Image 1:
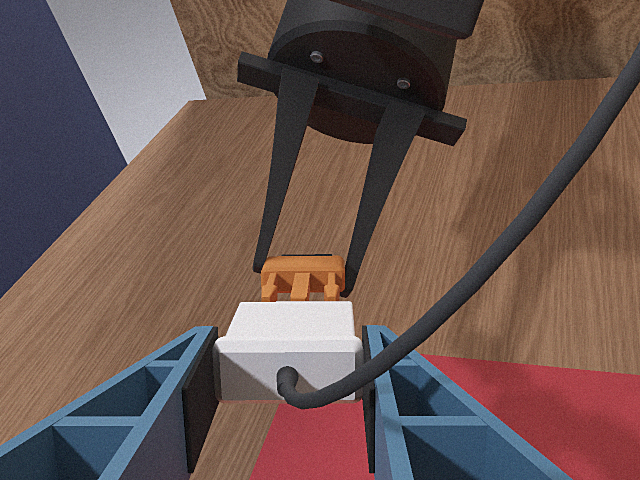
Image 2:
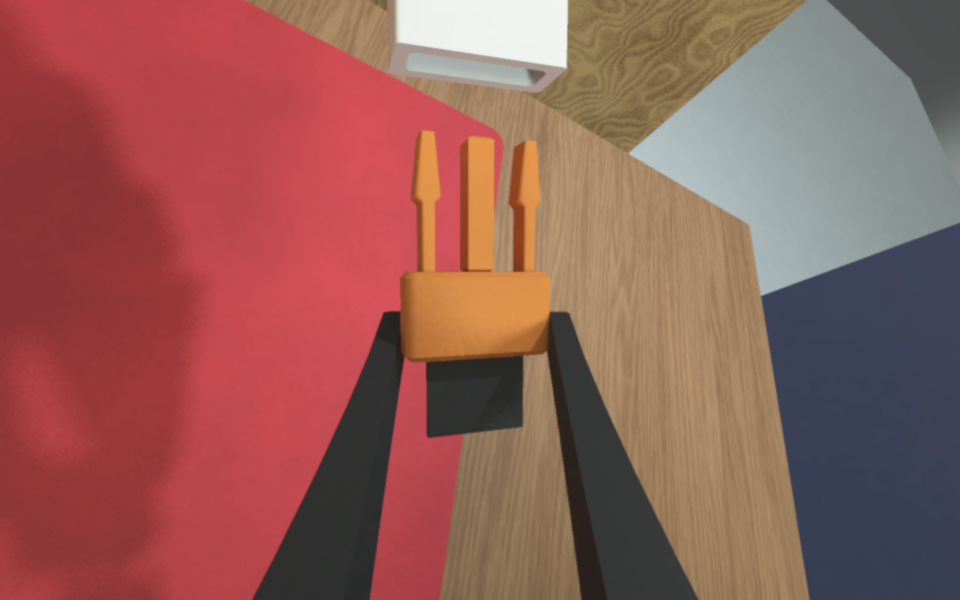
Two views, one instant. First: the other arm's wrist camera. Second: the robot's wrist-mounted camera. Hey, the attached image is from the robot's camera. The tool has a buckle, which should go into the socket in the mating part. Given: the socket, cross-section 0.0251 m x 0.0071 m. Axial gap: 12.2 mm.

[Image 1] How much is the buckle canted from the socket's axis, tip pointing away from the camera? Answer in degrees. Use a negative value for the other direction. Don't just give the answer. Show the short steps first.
Tip at (298, 306)
30 mm back along its center line: (303, 275)
If it were straight, that would be at (303, 275)
The difference has a component of 0.1 px toward the camera
At about 2.83 px/mm, that's 0.1 / 2.83 = 0.0 mm
Its back end leans asin(0.0 / 30) = 0° that way
So: 0
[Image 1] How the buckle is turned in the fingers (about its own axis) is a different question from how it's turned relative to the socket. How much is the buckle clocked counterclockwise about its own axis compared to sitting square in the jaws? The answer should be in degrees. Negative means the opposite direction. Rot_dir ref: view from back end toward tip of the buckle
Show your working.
Across its tip, its midline runs from (261, 306) to (335, 306)
Square in the fingers, that would run from (263, 296) to (334, 316)
So it's rolled about 17° clockwise
So: -17
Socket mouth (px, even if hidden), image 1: (296, 323)
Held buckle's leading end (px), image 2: (476, 140)
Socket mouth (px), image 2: (476, 70)
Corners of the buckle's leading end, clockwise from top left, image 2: (420, 130), (537, 141), (524, 149), (415, 139)
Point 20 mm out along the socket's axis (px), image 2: (476, 184)
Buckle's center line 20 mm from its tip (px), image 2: (476, 251)
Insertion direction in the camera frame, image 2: [0.00, -1.00, -0.09]
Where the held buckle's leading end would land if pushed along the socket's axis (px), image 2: (476, 70)
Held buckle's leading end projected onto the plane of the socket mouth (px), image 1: (296, 322)
